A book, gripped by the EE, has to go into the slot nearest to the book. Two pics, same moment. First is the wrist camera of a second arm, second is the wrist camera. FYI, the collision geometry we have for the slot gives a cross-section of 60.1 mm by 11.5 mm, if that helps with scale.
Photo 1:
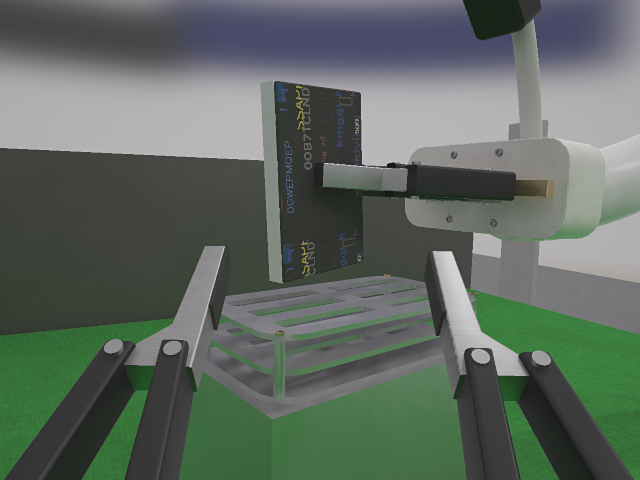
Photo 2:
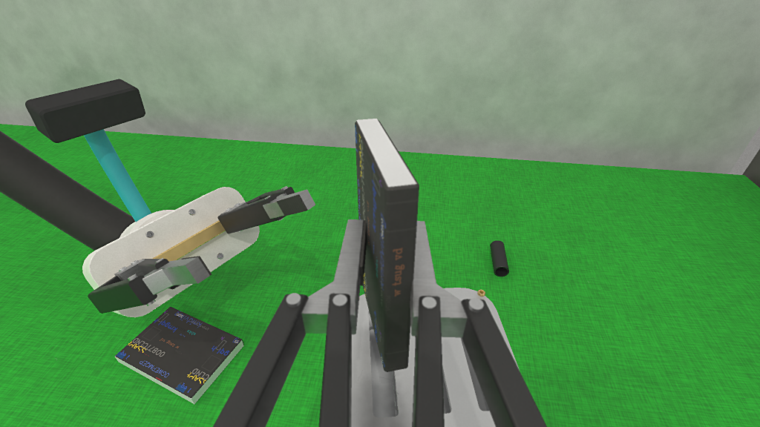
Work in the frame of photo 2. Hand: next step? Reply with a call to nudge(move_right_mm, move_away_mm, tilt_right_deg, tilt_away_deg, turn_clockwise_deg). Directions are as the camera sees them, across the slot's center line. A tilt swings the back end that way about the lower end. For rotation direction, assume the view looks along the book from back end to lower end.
nudge(0.4, -5.4, 0, -4, 9)
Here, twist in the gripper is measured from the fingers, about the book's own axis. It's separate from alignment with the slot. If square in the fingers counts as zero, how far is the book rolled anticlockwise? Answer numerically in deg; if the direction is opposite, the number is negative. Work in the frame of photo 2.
14
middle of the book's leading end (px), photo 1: [319, 270]
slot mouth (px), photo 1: [327, 315]
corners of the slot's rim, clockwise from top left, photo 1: [271, 322], [362, 305], [376, 309], [285, 327]
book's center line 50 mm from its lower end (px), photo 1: [316, 169]
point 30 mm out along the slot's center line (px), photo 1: [328, 257]
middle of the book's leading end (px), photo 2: [381, 317]
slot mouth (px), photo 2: [381, 356]
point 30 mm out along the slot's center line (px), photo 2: [382, 319]
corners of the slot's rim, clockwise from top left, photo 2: [368, 309], [388, 308], [399, 416], [373, 417]
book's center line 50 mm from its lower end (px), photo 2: [381, 233]
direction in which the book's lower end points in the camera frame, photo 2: [0.00, 0.84, 0.55]
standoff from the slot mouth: 24.0 mm
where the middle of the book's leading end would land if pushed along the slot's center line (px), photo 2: [381, 346]
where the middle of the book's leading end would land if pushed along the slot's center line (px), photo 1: [318, 317]
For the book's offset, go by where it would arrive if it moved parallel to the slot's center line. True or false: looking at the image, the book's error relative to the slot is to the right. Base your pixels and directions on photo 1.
False
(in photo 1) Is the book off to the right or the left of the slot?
It's off to the left.
